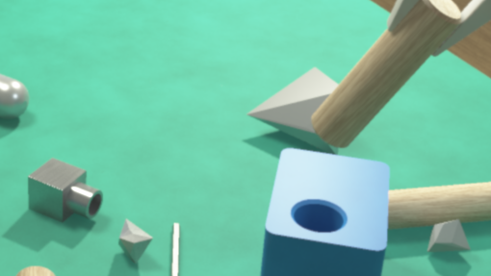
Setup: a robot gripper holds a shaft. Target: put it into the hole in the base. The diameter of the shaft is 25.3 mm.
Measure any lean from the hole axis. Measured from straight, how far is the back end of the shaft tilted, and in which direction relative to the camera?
4°, toward the camera

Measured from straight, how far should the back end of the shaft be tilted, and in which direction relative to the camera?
4°, away from the camera

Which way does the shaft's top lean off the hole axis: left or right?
right

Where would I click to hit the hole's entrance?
(318, 215)

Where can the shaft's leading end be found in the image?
(328, 132)

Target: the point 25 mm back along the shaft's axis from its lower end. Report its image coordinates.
(355, 101)

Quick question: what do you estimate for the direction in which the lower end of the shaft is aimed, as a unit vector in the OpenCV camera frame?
[-0.50, 0.70, 0.50]

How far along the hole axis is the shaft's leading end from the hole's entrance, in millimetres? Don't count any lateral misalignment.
54.8 mm

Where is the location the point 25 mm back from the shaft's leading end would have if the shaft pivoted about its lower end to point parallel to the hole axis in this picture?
(333, 92)

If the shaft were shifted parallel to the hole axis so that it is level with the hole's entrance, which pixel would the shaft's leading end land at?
(317, 215)
